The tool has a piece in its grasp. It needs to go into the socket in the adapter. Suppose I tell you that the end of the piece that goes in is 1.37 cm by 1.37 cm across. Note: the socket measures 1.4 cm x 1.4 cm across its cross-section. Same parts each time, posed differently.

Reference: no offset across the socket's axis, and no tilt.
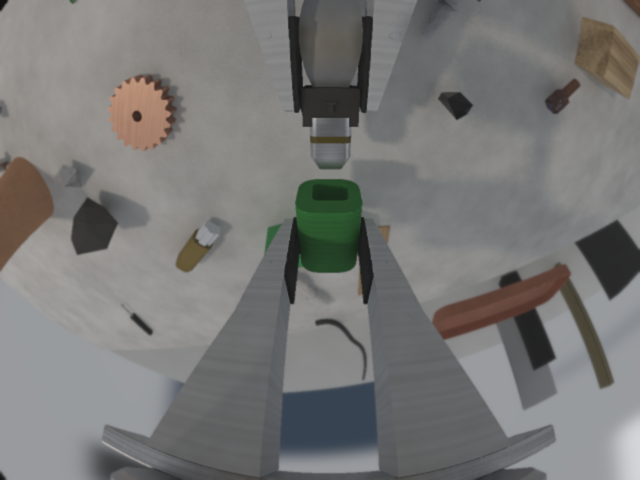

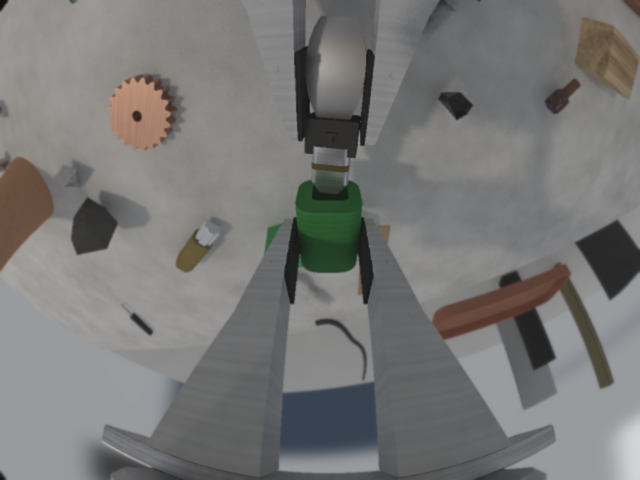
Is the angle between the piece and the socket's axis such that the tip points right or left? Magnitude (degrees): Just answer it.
Left, 2°

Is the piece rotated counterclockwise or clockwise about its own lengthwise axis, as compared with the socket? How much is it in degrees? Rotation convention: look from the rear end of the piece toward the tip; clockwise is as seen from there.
Clockwise, 9°

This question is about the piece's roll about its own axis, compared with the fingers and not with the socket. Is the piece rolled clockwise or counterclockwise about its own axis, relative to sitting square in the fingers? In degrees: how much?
Clockwise, 4°

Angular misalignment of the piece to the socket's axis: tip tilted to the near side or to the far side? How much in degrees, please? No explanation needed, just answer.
0°

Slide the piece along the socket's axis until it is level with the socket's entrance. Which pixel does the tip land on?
[330, 188]

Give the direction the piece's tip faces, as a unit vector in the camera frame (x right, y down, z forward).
[-0.04, 0.76, 0.65]

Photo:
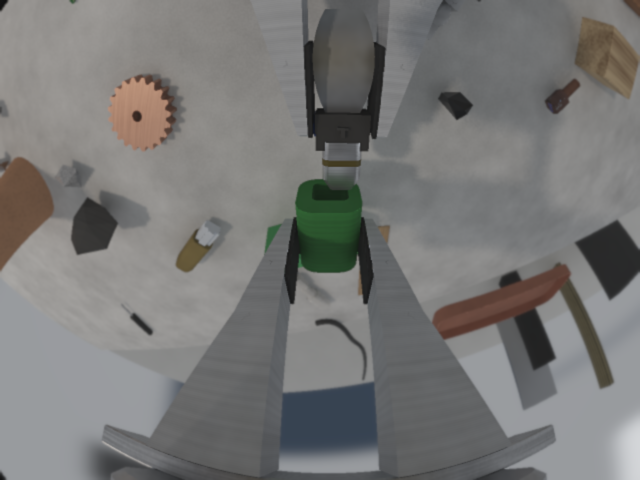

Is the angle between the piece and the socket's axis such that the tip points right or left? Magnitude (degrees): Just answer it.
0°

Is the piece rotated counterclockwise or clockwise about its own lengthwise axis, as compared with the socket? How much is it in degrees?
Clockwise, 1°

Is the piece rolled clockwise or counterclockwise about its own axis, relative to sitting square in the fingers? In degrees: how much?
0°

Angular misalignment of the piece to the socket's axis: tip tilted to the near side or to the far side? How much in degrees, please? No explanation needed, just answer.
0°

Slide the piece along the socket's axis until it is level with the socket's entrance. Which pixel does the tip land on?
[340, 190]

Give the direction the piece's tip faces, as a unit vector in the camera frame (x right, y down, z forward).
[0.00, 0.76, 0.65]

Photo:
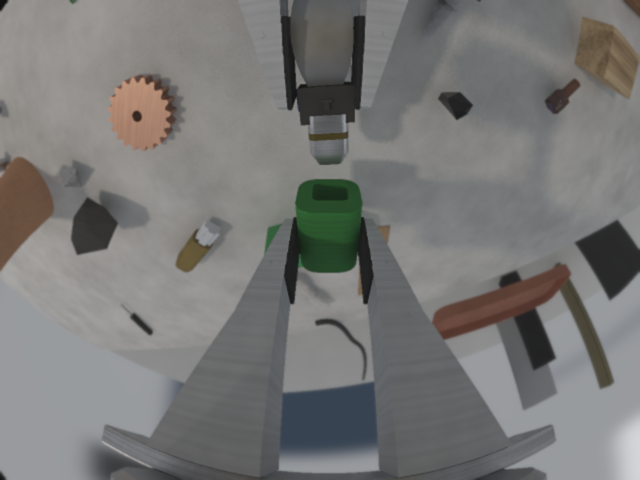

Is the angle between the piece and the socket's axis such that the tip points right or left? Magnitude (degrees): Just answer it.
Right, 3°

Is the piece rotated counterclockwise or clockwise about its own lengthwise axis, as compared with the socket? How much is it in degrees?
Counterclockwise, 1°

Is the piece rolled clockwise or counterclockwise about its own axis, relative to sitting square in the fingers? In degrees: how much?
0°

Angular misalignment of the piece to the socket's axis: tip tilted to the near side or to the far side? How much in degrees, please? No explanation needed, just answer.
Far side, 2°

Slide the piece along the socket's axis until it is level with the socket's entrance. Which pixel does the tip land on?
[329, 187]

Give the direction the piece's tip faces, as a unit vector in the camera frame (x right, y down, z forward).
[0.05, 0.73, 0.68]

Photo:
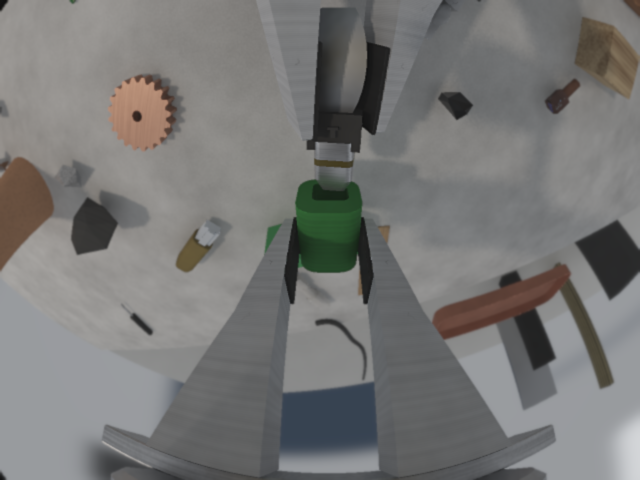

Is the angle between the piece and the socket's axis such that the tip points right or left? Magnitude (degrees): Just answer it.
0°

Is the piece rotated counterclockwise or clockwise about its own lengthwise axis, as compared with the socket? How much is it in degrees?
Clockwise, 8°

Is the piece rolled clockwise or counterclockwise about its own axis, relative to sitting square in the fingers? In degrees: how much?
Clockwise, 31°

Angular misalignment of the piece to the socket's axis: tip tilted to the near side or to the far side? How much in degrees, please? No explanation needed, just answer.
0°

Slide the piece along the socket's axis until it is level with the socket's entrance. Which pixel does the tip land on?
[334, 191]

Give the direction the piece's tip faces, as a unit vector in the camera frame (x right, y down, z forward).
[-0.01, 0.76, 0.65]

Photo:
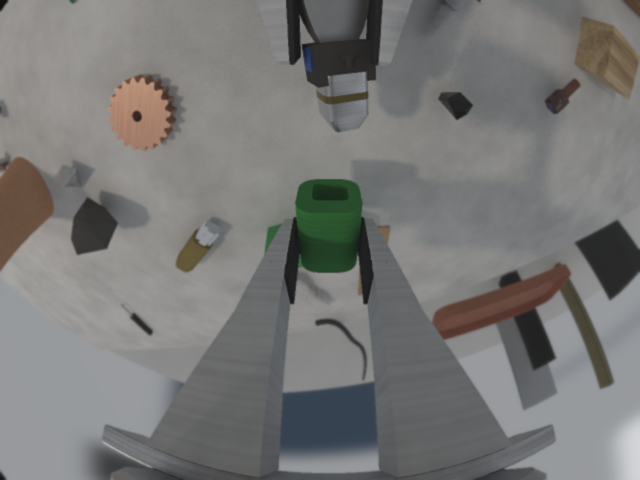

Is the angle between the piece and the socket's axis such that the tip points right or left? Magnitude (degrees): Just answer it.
Right, 5°

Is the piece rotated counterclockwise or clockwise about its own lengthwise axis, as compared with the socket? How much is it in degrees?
Counterclockwise, 18°

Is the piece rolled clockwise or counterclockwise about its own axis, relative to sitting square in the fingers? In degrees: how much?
Counterclockwise, 19°

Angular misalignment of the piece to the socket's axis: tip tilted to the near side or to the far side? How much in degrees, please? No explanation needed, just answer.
Far side, 8°

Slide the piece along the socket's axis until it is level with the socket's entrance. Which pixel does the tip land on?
[342, 194]

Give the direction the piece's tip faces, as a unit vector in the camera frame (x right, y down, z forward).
[0.10, 0.66, 0.75]
